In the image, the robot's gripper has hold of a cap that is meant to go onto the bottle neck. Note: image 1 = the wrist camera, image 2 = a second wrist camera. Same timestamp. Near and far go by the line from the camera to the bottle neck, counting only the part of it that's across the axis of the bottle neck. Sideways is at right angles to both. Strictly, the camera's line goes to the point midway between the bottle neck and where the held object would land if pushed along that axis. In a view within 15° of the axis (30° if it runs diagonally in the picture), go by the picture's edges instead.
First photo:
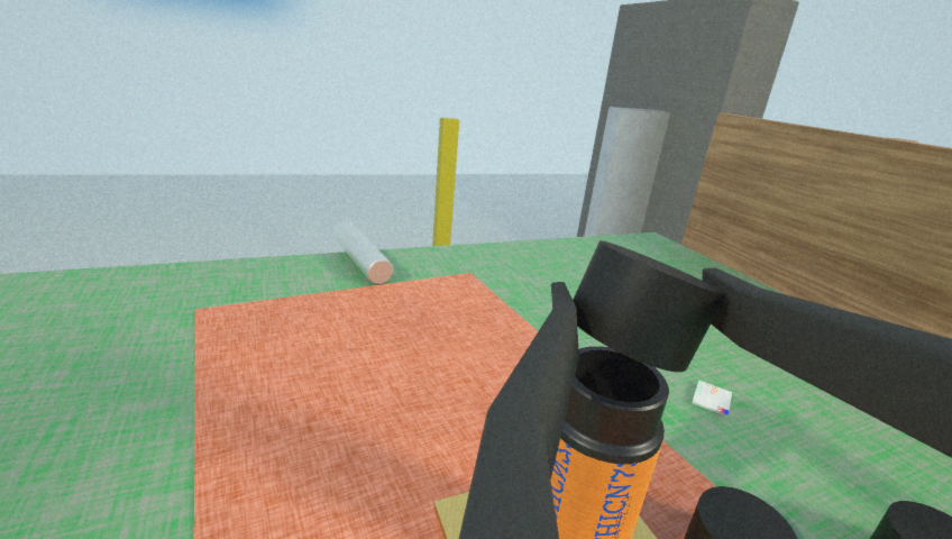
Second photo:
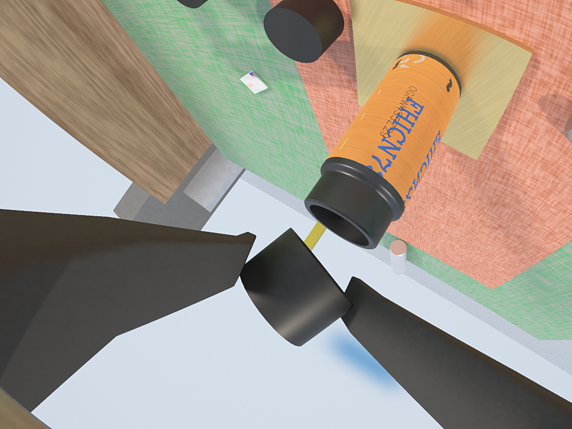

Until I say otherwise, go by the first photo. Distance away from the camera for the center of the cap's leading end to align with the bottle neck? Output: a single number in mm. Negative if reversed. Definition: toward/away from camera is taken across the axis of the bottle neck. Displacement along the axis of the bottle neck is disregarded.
7.9

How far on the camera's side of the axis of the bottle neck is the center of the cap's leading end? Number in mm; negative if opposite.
7.9

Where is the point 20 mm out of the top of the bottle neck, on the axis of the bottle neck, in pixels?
(626, 328)

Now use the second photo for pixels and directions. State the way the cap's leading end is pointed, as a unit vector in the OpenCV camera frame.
[0.78, -0.63, -0.01]

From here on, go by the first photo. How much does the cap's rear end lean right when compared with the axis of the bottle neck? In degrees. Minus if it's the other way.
11

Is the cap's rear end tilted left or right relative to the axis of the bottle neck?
right

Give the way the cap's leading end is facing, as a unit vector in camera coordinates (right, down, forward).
[-0.36, 0.91, 0.22]

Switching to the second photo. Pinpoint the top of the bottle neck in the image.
(338, 226)

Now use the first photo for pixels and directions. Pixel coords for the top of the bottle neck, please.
(614, 374)

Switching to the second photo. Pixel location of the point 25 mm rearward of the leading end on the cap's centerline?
(276, 302)

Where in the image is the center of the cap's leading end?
(322, 266)

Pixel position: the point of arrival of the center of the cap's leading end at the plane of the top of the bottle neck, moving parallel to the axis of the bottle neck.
(348, 227)

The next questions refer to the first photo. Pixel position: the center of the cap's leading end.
(625, 338)

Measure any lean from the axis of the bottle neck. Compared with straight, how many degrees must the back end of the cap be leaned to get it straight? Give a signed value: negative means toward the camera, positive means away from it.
-15°

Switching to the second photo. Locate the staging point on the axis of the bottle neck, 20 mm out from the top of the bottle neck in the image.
(314, 262)

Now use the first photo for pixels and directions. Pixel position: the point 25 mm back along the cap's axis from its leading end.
(657, 272)

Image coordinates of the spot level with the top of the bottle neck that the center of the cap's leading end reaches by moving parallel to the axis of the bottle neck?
(613, 385)

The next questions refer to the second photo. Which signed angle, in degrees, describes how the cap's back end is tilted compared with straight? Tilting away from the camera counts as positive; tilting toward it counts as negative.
+7°

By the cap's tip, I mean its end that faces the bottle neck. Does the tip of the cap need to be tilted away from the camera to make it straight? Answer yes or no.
yes
